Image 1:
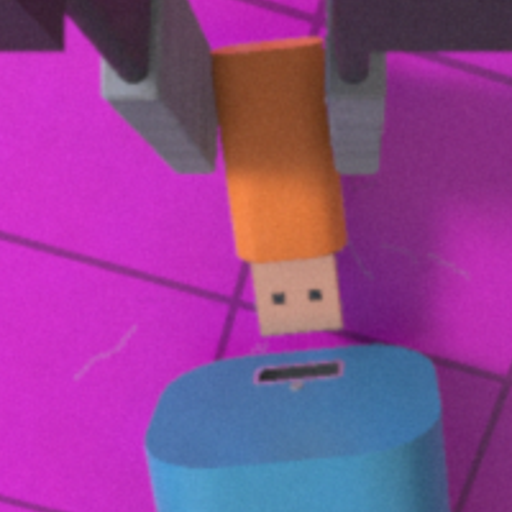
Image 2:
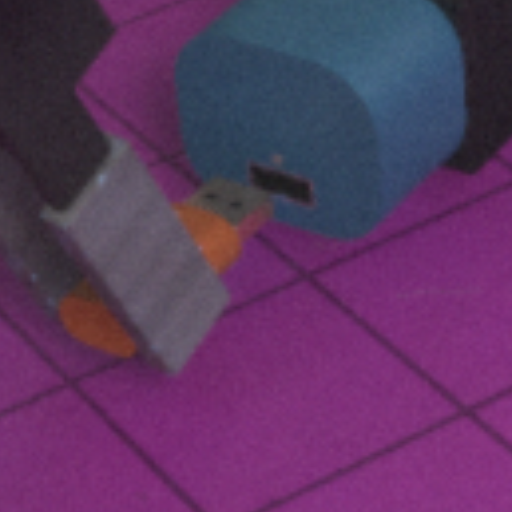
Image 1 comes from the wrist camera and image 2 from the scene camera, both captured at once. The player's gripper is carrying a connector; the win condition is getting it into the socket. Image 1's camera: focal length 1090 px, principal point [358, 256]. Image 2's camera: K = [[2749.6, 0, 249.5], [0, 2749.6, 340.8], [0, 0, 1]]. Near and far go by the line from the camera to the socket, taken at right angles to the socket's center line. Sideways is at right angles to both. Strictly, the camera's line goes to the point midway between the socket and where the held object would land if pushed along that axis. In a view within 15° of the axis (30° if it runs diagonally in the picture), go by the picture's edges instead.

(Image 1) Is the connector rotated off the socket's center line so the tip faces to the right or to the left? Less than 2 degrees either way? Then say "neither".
neither

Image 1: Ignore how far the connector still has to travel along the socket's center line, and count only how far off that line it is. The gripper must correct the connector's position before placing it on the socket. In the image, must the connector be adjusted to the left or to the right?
To the left

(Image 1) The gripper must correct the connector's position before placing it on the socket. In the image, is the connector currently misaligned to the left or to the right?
To the right

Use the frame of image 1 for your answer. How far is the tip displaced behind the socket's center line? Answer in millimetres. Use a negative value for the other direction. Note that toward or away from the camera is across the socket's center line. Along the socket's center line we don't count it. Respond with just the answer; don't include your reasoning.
-2.7

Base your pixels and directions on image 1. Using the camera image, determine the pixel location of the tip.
[302, 327]

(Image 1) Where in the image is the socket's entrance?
[298, 372]

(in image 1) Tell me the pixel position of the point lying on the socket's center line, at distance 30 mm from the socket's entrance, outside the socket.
[273, 182]

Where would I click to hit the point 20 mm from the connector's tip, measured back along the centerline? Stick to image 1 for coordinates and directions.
[285, 197]

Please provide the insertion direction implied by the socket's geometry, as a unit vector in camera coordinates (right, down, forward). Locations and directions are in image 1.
[0.10, 0.94, 0.32]

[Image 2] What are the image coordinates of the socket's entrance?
[281, 184]

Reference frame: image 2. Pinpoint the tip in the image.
[244, 194]

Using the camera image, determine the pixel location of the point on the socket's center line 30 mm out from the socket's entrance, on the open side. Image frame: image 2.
[179, 276]

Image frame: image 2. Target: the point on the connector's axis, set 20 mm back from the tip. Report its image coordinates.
[175, 256]

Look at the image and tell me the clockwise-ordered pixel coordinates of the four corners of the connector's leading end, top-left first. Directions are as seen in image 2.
[214, 174], [272, 192], [274, 214], [216, 196]

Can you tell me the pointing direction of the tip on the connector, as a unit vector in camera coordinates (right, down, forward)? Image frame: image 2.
[0.56, -0.54, 0.62]

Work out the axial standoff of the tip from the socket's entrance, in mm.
8.3

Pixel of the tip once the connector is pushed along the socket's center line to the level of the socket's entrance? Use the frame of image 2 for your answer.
[271, 169]

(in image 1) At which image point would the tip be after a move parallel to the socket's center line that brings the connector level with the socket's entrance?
[309, 378]

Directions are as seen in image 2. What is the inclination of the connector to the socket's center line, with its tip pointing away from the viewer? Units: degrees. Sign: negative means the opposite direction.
0.0
